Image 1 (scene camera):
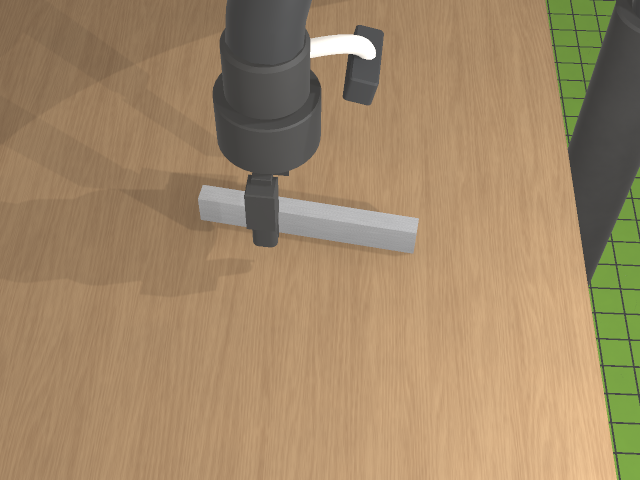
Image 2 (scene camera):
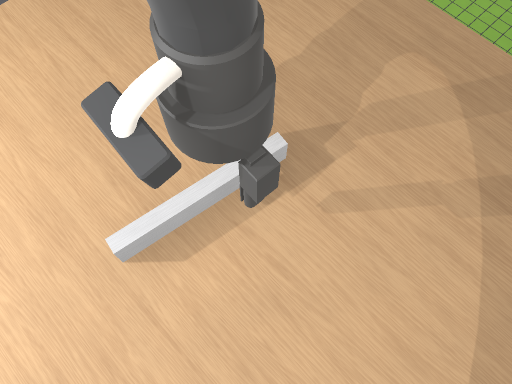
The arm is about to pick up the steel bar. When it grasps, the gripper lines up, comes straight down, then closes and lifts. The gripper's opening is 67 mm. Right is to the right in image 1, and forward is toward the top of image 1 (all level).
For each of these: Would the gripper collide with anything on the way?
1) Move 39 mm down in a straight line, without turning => Yes
